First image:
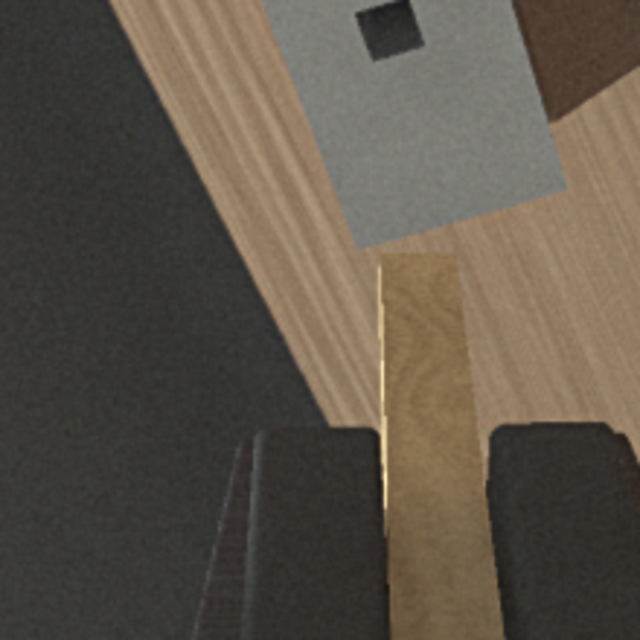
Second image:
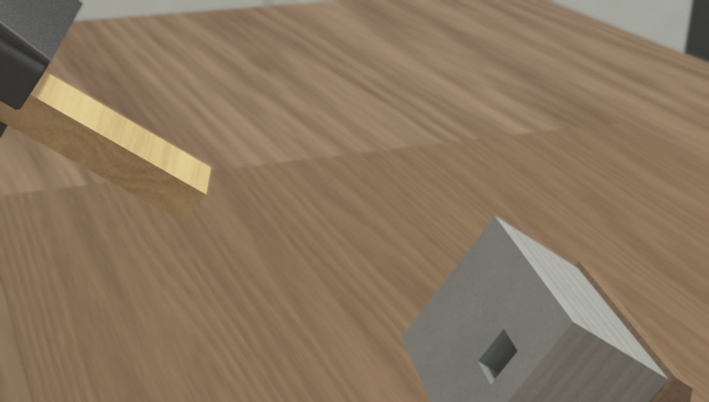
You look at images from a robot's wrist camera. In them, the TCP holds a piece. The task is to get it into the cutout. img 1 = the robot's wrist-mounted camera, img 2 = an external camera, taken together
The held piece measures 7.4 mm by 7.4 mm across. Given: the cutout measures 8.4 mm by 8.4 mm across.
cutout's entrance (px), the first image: (390, 29)
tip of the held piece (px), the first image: (417, 285)
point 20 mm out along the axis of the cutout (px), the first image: (393, 87)
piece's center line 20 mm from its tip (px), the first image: (427, 421)
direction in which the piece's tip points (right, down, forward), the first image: [-0.01, -0.36, 0.93]
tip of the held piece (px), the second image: (196, 194)
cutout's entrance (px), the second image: (497, 356)
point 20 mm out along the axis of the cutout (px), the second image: (416, 310)
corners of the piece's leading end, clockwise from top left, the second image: (210, 167), (206, 194), (182, 221), (187, 194)
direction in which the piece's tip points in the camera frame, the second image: [0.79, 0.48, 0.38]
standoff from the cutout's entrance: 66.9 mm
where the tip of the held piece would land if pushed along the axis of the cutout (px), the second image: (493, 361)
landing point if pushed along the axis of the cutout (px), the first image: (398, 26)

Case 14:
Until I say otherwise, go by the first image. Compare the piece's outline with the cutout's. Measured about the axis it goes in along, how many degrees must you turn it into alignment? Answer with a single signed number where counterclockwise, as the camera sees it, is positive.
+18.5 degrees

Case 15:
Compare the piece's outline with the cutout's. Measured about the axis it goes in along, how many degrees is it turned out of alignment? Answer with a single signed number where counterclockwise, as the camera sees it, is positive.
-18.5 degrees

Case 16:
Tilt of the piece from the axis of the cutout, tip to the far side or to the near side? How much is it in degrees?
0.1° to the near side

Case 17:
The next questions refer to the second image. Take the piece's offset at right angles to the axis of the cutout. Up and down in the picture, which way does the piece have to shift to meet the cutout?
Up
